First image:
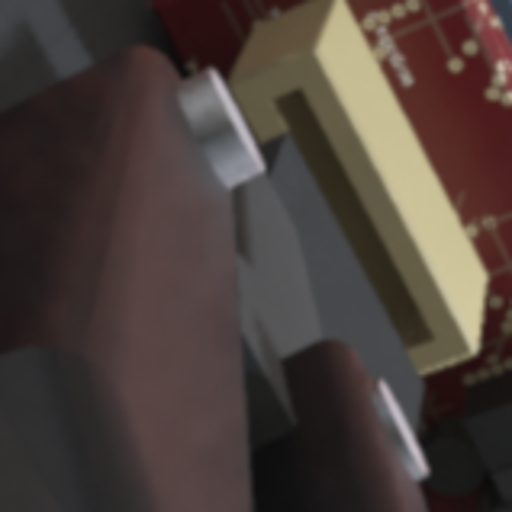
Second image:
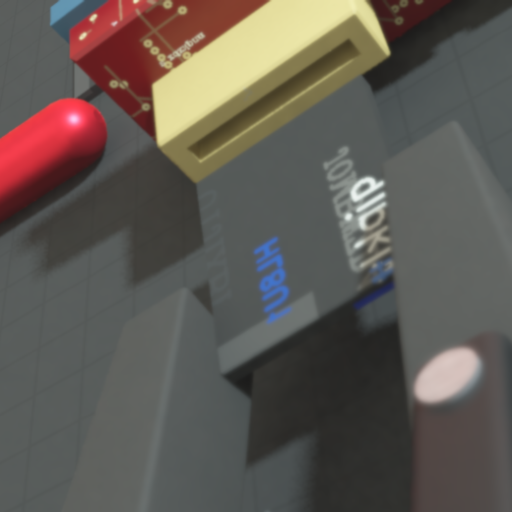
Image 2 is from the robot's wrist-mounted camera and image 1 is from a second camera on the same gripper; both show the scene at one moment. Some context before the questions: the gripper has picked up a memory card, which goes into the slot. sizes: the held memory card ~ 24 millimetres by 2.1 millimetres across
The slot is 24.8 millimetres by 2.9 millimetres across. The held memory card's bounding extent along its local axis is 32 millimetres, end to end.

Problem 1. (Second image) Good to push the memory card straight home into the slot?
Yes. It's lined up and straight, so slide it straight in.
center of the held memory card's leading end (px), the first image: (346, 264)
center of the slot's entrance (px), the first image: (354, 223)
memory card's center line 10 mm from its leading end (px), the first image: (329, 326)
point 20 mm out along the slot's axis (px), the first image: (321, 341)
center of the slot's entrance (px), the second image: (272, 102)
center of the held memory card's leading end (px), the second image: (280, 134)
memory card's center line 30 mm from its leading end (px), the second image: (320, 308)
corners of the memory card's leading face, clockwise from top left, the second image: (196, 182), (360, 73), (369, 85), (206, 192)
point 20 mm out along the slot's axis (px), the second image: (295, 202)
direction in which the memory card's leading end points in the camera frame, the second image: [-0.14, -0.67, 0.73]
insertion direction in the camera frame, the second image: [-0.14, -0.67, 0.73]
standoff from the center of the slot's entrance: 7 mm
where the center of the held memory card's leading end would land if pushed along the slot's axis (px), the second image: (273, 100)
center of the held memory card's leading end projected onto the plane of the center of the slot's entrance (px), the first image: (357, 224)
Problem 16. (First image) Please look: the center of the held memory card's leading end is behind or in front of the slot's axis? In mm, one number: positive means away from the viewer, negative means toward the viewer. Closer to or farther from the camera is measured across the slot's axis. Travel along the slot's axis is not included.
0
